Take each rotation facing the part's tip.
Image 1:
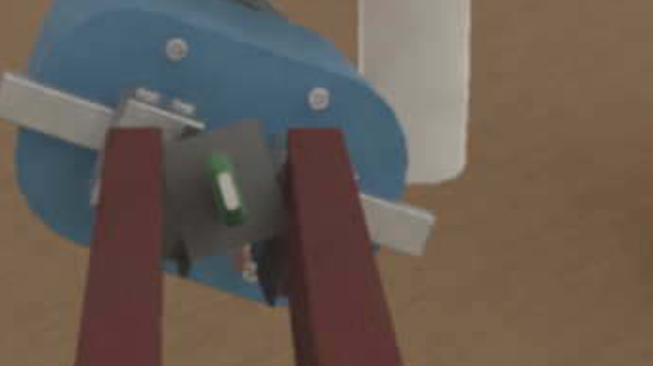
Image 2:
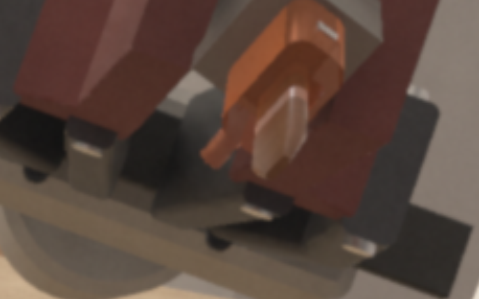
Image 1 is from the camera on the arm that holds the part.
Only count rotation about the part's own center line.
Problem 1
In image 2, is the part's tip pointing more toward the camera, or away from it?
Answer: toward

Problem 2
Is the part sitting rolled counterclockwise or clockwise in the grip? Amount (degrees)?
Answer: 17° clockwise
